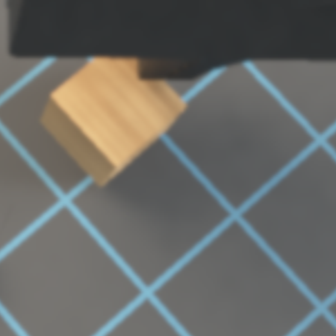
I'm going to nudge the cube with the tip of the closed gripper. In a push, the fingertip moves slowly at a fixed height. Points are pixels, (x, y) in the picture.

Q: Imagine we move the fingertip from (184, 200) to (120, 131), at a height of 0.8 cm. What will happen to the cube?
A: It slides along with almost no turn.
